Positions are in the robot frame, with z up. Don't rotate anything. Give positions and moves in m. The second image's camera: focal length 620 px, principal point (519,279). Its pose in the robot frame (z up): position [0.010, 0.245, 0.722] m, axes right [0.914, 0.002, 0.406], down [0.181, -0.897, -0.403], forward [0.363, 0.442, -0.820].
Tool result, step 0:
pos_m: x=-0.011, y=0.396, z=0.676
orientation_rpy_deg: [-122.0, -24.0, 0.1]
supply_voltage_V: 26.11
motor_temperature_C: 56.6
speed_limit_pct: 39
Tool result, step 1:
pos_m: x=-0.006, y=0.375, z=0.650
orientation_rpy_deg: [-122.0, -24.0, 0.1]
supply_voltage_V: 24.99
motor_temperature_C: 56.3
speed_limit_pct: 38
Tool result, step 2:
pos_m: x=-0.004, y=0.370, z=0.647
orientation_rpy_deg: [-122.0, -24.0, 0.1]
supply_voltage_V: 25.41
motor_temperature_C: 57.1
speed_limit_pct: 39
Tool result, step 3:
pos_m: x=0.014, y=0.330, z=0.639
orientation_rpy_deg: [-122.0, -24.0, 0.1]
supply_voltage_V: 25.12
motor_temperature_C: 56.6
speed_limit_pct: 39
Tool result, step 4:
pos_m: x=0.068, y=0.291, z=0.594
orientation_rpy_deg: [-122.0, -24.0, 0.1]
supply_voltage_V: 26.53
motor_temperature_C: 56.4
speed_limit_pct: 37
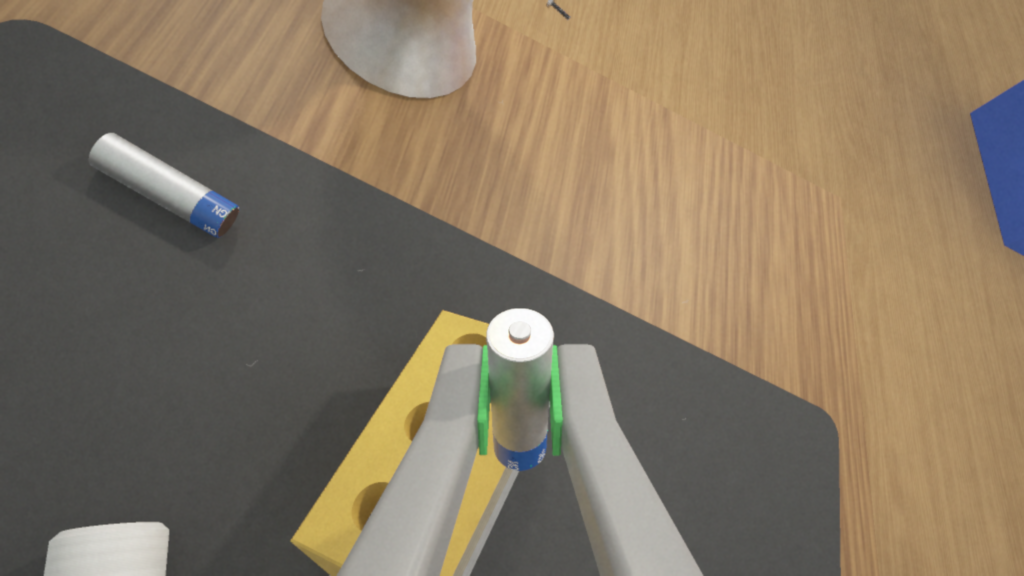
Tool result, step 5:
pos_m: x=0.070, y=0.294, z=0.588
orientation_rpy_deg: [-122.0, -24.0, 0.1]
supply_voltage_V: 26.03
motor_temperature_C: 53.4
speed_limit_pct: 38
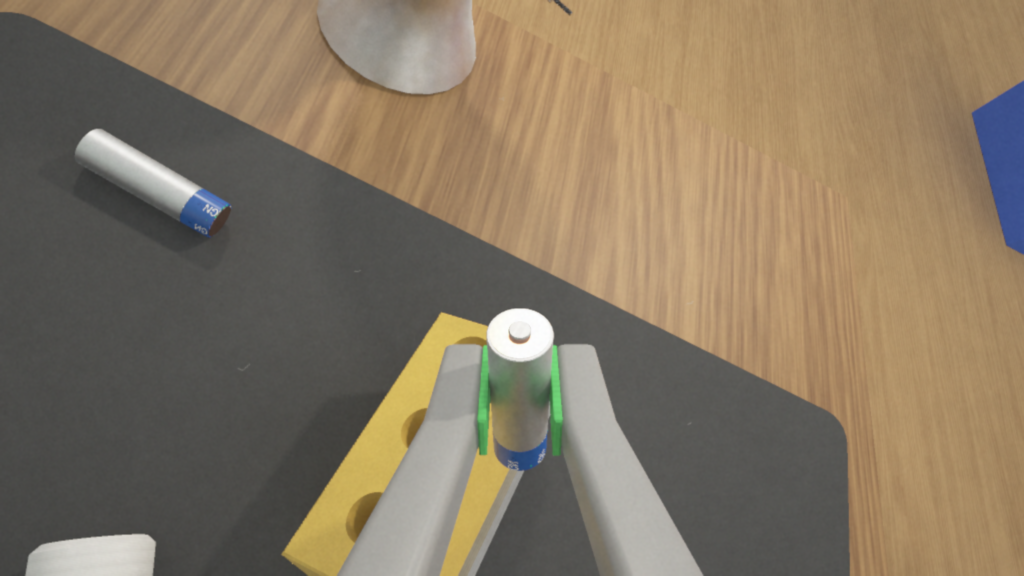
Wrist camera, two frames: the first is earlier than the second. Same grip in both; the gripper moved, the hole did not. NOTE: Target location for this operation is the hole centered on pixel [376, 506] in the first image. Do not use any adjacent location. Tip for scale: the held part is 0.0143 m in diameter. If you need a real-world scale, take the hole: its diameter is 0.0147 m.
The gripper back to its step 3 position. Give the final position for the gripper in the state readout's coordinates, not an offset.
x=0.014, y=0.330, z=0.639
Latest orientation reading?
[-122.0, -24.0, 0.1]
